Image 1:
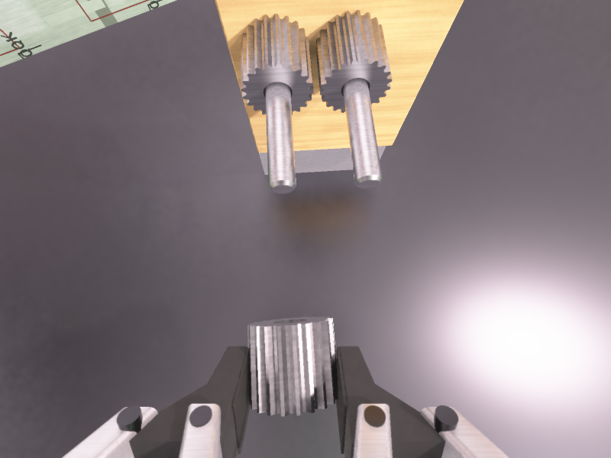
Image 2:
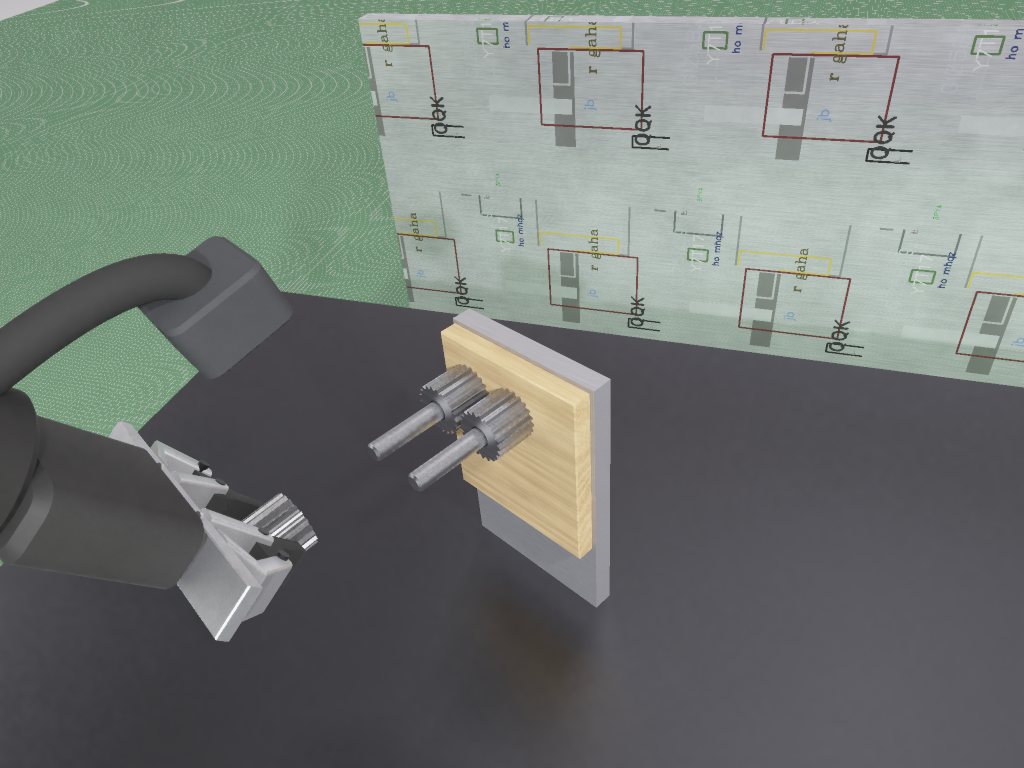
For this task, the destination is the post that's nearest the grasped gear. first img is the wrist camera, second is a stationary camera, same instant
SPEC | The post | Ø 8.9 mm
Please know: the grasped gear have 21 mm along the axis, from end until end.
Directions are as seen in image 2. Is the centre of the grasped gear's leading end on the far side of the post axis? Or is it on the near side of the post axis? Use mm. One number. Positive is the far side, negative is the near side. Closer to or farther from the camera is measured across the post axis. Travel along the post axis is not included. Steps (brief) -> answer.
Image 2: leading end at [297, 517], post at [372, 453]
Image 1: leading end at [290, 321], post at [282, 189]
Let g be the gap along the axis, d the offset away from image 2's camera, and s the offset downward in image 2
s ≈ 4.9 mm
In image 2 it looks 39.1 mm out along the axis: 0.93 g + 0.36 d = 39.1
In image 1 it looks 0.6 mm across the axis (right is positive): -0.66 d + 0.75 s = 0.6
Solving: g = 40.2 mm, d = 4.7 mm
Answer: 4.7
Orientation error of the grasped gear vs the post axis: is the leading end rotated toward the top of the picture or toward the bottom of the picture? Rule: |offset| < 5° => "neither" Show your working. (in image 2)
Leading end at [297, 517]
10 mm back along its center line: [277, 533]
If it were straight, that would be at [277, 532]
The difference has a component of 1.5 px toward the bottom of the picture
At about 2.49 px/mm, that's 1.5 / 2.49 = 0.6 mm
Its tail end leans asin(0.6 / 10) = 3° that way, so its leading end points toward the top of the picture
Answer: neither
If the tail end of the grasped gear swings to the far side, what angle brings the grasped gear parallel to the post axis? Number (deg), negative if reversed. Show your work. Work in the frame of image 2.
If it were straight, the grasped gear would be seen about 76° from end-on
It's seen about 79° from end-on
Its tail end leans 79 - 76 = 3° to the far side, so its leading end points to the near side
Answer: -3
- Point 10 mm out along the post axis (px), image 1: [283, 219]
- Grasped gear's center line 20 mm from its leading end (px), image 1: [294, 393]
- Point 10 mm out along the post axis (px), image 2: [353, 466]
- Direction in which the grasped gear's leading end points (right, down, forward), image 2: [0.69, -0.55, 0.48]
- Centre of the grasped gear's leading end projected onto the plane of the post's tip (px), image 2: [375, 465]
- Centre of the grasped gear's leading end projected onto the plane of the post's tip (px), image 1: [284, 198]
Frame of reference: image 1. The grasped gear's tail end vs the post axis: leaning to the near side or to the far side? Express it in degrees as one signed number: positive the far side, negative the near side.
5
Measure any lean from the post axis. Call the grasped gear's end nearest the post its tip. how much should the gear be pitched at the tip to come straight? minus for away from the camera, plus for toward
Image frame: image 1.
-5°
